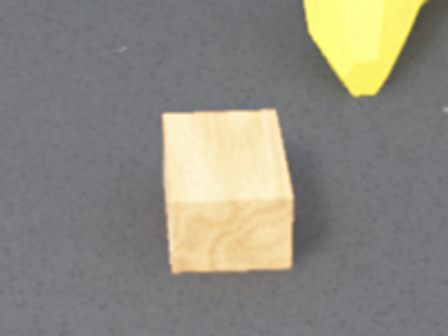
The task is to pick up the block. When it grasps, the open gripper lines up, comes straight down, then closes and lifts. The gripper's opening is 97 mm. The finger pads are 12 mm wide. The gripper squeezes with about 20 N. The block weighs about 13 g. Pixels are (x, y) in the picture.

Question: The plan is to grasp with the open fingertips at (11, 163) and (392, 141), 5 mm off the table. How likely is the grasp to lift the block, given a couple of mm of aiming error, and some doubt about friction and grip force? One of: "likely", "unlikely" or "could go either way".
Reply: could go either way
